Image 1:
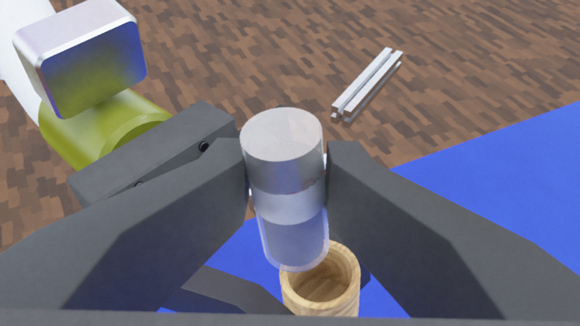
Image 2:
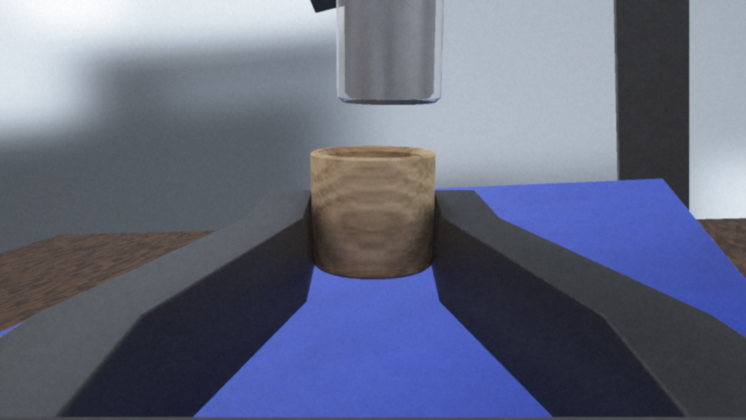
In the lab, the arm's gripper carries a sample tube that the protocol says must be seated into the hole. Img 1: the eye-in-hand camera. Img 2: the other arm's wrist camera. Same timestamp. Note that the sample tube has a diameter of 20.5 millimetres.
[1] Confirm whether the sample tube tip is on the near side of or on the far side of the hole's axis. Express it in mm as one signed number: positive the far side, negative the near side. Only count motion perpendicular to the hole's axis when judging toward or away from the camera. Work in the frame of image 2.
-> -6.5
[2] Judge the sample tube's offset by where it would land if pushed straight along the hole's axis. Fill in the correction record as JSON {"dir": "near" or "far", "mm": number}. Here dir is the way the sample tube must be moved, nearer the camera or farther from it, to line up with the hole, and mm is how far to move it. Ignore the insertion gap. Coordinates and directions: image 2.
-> {"dir": "far", "mm": 6.5}
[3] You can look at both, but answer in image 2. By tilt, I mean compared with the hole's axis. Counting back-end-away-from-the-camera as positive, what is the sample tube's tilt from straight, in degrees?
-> -1.8 degrees
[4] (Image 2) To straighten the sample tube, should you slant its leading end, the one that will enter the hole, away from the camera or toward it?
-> toward
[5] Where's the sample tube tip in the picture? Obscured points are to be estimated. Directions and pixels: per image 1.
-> (296, 246)
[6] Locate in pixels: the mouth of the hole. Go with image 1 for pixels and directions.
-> (319, 271)
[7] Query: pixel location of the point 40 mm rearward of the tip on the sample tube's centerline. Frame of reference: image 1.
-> (283, 152)
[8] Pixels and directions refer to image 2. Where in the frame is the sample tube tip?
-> (389, 101)
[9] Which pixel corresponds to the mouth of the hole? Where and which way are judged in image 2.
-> (373, 151)
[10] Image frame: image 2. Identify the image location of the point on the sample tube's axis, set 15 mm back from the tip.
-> (389, 22)
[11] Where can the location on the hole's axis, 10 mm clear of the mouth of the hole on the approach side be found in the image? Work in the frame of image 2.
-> (373, 103)
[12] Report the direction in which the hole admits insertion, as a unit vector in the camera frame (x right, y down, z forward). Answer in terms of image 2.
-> [0.00, 0.98, 0.20]
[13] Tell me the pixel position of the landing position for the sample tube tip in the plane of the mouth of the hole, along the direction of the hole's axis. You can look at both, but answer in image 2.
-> (388, 155)
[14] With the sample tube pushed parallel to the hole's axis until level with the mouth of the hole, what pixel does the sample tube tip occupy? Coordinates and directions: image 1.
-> (298, 265)
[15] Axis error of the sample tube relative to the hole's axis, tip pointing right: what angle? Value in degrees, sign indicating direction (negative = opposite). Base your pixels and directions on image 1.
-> 1.3
